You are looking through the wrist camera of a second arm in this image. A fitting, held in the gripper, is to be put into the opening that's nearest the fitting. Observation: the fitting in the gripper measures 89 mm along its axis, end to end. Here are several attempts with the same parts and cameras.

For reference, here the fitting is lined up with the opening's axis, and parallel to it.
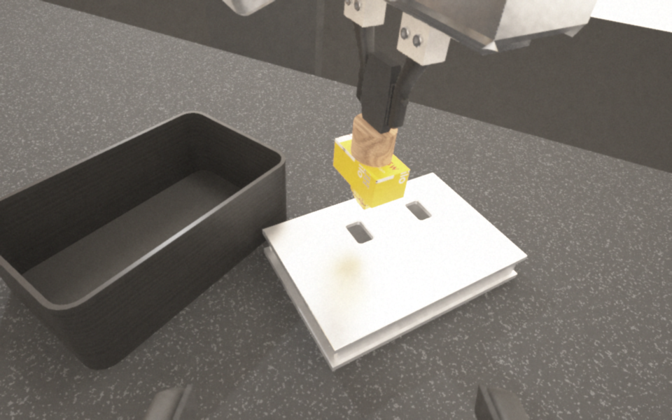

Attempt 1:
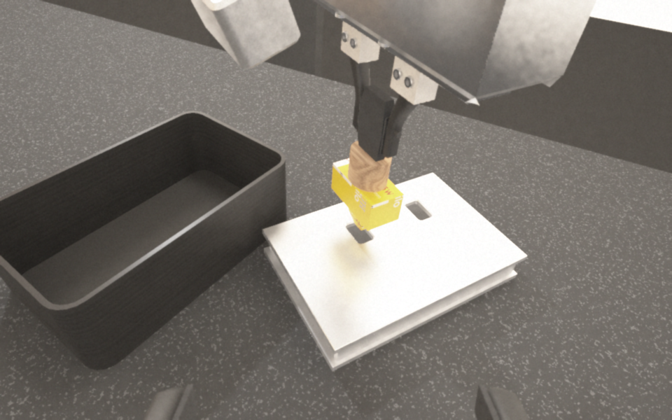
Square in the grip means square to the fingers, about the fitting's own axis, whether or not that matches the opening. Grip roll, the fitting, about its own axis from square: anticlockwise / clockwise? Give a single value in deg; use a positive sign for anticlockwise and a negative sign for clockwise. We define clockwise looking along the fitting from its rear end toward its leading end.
0.0
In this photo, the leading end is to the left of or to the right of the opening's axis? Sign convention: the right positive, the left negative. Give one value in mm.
0.0
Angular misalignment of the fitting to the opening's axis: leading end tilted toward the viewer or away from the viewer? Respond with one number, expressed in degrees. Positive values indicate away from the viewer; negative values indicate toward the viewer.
0.0
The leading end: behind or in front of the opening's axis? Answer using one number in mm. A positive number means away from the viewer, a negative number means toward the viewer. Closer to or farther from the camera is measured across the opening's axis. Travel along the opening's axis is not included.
-0.1
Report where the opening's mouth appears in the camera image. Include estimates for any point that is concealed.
[359, 231]
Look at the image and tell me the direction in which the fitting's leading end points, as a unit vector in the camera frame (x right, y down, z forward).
[-0.06, 0.73, 0.68]
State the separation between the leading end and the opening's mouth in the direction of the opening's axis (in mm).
6.2 mm

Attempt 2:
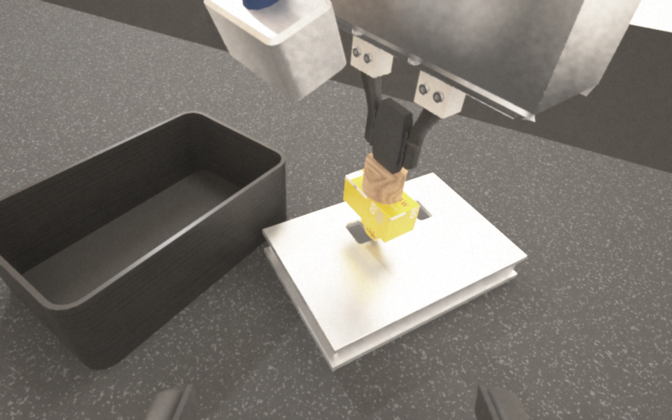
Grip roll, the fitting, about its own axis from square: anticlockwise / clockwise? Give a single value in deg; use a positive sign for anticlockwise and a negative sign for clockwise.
-5.3
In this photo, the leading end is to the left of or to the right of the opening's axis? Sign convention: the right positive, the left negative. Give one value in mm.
8.9
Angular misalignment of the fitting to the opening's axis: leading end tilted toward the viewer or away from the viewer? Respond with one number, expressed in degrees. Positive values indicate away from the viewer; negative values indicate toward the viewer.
0.0
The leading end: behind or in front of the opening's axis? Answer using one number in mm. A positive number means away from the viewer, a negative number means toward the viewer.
-3.9
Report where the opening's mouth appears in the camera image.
[359, 231]
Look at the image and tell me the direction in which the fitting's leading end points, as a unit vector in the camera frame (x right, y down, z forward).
[-0.07, 0.73, 0.68]
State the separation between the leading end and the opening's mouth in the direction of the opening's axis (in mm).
2.4 mm

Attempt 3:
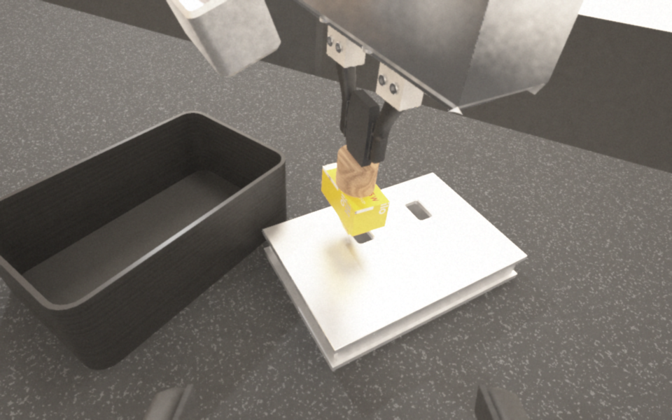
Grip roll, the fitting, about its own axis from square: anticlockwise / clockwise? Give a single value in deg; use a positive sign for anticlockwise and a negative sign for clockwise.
-4.9
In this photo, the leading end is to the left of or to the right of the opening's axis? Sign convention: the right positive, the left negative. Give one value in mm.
-6.7
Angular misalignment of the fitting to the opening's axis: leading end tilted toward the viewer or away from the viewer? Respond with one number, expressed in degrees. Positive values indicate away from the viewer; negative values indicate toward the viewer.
0.2
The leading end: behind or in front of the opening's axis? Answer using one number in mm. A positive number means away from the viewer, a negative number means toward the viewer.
-4.7
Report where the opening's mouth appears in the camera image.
[359, 231]
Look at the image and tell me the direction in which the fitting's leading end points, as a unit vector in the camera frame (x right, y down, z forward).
[-0.07, 0.73, 0.68]
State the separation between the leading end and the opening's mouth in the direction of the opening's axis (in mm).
5.2 mm

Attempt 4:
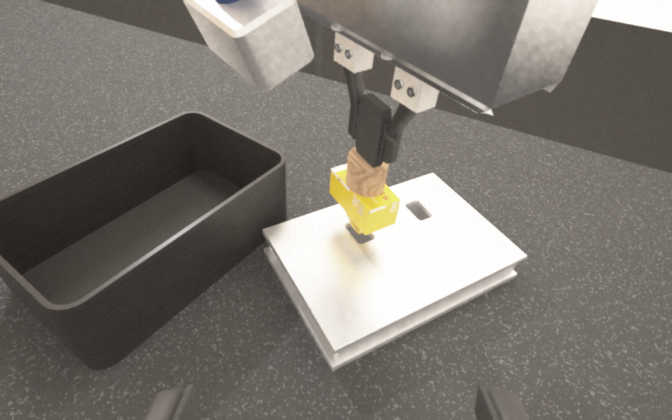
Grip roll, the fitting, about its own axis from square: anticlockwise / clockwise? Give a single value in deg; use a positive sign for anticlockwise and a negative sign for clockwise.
-6.3
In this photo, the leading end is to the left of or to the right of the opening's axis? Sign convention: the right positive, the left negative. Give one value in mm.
-1.2
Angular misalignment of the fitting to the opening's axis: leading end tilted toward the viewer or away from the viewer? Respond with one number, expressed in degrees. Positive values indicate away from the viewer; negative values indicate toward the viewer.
0.2
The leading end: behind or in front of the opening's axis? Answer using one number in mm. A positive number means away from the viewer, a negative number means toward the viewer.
1.5
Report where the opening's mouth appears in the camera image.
[359, 231]
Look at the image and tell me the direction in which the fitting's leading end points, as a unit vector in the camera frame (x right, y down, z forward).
[-0.07, 0.73, 0.68]
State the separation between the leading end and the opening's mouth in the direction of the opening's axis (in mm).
0.9 mm
